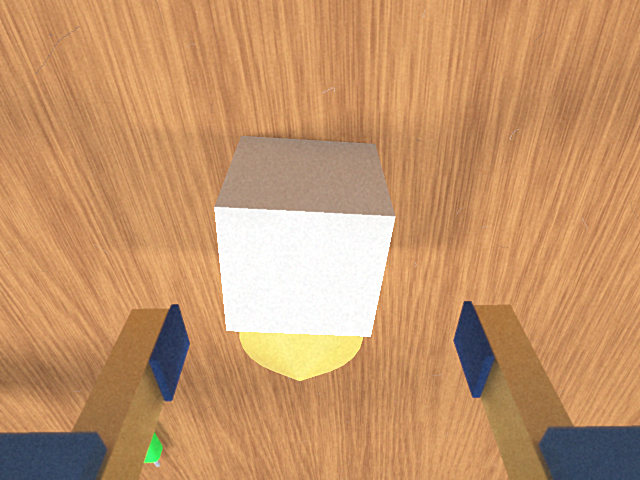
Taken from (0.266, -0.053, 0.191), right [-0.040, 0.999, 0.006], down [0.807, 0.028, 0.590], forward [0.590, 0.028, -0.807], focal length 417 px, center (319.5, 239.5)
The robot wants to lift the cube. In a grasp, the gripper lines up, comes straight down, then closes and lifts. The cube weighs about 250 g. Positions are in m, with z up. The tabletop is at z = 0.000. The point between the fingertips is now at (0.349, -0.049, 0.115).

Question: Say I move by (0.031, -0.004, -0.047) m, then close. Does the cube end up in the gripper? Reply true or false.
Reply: false

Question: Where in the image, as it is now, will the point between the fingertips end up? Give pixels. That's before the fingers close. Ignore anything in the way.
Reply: (305, 286)

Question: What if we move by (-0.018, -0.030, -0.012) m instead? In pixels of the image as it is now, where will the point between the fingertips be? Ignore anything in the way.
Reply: (209, 237)

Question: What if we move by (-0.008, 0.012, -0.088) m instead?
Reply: (348, 154)

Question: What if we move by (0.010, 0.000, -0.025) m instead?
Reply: (319, 286)

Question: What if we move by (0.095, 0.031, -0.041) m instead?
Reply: (377, 395)

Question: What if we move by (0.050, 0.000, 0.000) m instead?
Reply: (315, 424)

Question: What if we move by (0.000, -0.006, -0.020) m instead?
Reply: (299, 272)

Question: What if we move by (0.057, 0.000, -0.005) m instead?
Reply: (314, 422)
